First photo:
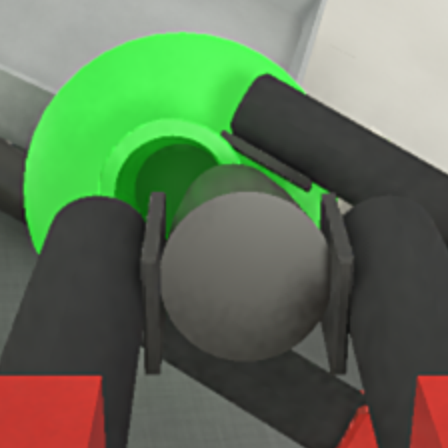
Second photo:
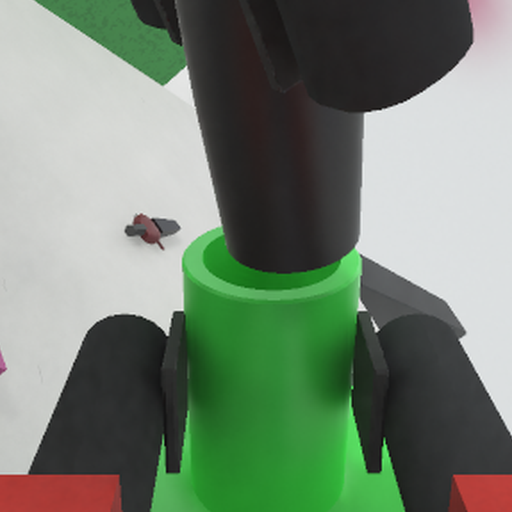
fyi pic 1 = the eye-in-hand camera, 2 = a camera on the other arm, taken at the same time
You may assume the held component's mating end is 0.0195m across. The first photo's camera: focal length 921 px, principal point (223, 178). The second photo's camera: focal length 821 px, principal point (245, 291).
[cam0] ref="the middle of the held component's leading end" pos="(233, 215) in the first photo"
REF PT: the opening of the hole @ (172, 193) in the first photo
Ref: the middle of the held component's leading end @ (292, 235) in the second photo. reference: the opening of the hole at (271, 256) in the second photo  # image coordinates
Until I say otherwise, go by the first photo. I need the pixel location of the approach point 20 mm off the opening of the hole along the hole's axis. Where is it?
(166, 195)
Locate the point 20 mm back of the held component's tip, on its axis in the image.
(238, 241)
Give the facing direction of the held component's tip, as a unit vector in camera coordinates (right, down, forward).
[-0.03, -0.14, 0.99]
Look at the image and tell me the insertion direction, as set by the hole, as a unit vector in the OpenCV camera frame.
[-0.01, 0.00, 1.00]
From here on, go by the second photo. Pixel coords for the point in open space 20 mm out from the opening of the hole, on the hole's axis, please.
(273, 120)
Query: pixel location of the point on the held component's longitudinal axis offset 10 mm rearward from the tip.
(285, 165)
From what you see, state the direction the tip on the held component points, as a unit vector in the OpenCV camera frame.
[0.11, 0.81, 0.57]
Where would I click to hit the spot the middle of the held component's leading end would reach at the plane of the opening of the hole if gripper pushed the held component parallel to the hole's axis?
(290, 293)
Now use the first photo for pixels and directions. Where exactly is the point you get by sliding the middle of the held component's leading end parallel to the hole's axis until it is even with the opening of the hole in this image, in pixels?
(232, 213)
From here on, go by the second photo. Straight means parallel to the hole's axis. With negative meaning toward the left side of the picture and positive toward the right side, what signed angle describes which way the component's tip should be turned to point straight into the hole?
-6°
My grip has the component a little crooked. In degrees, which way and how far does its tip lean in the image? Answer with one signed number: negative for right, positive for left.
-6°
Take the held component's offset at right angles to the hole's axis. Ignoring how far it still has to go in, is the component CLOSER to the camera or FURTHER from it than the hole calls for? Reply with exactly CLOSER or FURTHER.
CLOSER
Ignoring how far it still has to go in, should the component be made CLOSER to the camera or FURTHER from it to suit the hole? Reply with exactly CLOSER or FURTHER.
FURTHER
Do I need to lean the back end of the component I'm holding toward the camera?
No.
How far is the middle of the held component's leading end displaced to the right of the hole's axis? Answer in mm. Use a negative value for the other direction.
+3
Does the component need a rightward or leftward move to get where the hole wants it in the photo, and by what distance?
Leftward, 3 mm
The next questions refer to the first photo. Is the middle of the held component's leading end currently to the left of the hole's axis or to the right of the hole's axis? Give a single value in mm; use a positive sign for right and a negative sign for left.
+10
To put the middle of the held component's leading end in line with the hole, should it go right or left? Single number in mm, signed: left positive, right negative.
+10
